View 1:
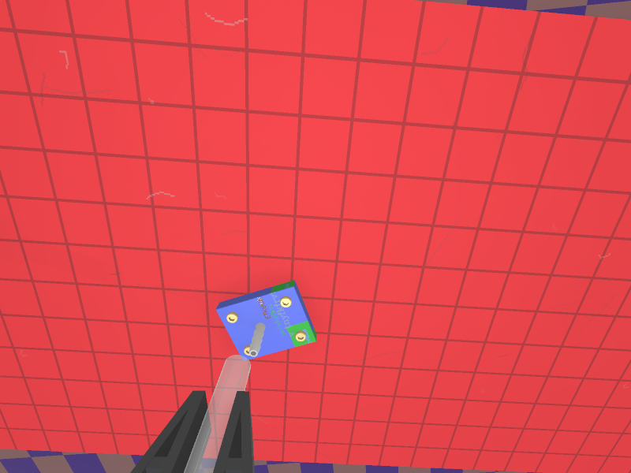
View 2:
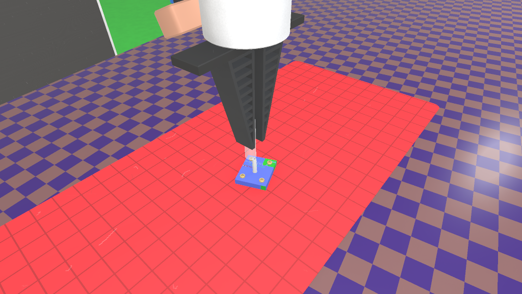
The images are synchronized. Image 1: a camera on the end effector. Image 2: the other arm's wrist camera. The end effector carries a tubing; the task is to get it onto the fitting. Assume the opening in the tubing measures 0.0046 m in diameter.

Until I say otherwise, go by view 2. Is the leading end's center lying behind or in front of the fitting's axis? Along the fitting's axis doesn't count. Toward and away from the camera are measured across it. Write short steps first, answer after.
View 2: leading end at (250, 156), fitting at (254, 158)
View 1: leading end at (238, 364), fitting at (253, 353)
Let g be the gap along the axis, d the offset away from view 2's camera, and s the offset to the right in view 2
s ≈ -3.1 mm
In view 2 it looks 2.1 mm out along the axis: 0.74 g + 0.67 d + 0.01 s = 2.1
In view 1 it looks 4.6 mm out along the axis: 0.69 g - 0.6 d + 0.41 s = 4.6
Solving: g = 5.8 mm, d = -3.2 mm
Answer: in front

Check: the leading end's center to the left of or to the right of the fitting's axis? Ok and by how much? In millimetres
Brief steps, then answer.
Leading end at (250, 156), fitting at (254, 158)
Gap along the axis ≈ 5.8 mm
Pushed straight on, it lands at (250, 161)
Its miss has a component of 3.4 px to the left
Scale that way ≈ 1.12 px/mm
Offset = 3.4 / 1.12 = 3.0 mm
Answer: left, 3.0 mm

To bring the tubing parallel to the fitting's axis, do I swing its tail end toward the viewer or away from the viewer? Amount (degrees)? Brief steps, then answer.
Leading end at (250, 156)
10 mm back along its center line: (250, 147)
If it were straight, that would be at (250, 147)
The difference has a component of 0.1 px toward the viewer
At about 0.75 px/mm, that's 0.1 / 0.75 = 0.1 mm
Its tail end leans asin(0.1 / 10) = 1° that way, so its leading end points away from the viewer
Answer: away, 1 degree
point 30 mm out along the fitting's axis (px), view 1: (233, 429)
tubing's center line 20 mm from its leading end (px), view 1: (221, 415)
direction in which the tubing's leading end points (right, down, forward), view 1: [0.00, -0.37, 0.93]
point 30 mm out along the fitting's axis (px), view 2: (253, 131)
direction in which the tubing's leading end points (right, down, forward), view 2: [0.01, 0.76, 0.65]
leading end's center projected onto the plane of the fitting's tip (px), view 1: (241, 352)
